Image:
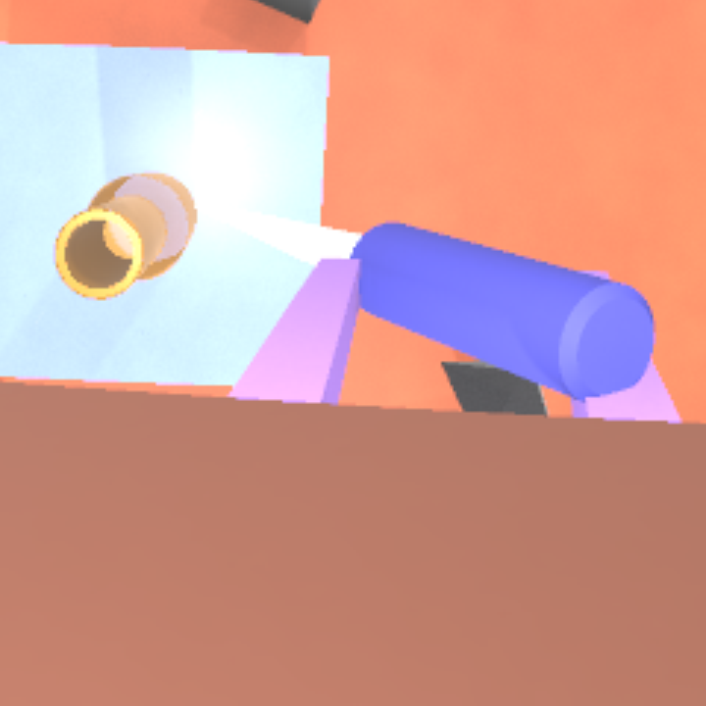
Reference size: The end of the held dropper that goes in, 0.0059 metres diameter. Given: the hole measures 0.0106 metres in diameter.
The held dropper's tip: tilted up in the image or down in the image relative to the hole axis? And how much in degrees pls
up, 5°

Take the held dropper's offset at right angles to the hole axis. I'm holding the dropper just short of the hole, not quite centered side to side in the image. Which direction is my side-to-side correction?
Leftward.

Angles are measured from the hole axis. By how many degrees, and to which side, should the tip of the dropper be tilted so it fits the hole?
22° to the right

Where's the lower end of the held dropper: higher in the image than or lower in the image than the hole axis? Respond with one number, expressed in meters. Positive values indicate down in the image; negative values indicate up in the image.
-0.007
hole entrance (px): [98, 254]
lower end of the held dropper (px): [198, 205]
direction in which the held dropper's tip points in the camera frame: [-0.50, -0.20, 0.84]

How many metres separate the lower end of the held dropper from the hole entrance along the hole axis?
Hard to tell when looking along the axis: roughly 0.000 to 0.014 m. A look from the side would help.
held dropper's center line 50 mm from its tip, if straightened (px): [184, 223]
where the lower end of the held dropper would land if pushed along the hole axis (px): [199, 203]
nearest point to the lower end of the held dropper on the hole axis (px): [94, 257]
